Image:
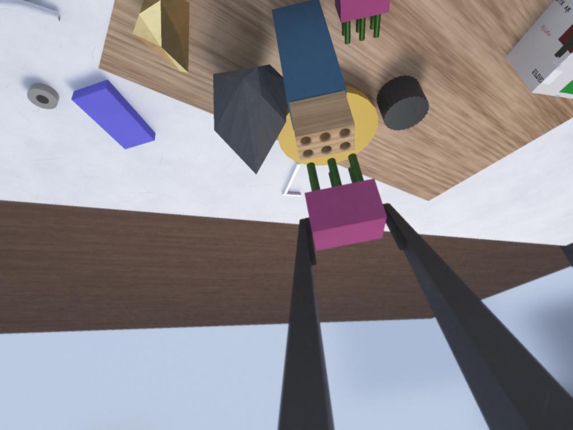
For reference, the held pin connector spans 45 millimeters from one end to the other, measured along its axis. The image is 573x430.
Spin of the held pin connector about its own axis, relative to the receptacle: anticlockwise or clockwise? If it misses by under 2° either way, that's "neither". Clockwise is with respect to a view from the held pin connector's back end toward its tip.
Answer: neither
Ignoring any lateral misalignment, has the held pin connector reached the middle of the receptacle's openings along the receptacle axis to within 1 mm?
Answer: No
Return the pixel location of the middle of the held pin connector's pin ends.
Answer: (331, 166)
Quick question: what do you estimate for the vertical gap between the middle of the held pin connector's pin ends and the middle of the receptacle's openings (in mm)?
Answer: 19.8 mm
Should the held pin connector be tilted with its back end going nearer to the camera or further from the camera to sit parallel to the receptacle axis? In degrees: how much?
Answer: Nearer, 1.2°
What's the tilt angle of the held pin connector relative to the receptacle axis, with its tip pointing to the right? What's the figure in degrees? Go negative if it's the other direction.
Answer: -0.9
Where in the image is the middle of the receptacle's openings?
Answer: (326, 143)
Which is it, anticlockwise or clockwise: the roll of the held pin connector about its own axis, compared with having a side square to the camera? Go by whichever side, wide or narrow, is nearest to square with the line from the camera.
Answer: Clockwise
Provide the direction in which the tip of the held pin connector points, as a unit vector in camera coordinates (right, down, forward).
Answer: [-0.13, -0.86, 0.49]
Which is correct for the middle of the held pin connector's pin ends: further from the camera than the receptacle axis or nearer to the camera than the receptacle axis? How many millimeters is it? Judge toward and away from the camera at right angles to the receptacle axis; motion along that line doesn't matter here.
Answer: Nearer, 2.0 mm
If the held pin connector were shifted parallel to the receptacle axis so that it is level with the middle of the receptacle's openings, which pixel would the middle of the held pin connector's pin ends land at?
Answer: (325, 141)
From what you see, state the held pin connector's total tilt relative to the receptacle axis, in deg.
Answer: 1.5°
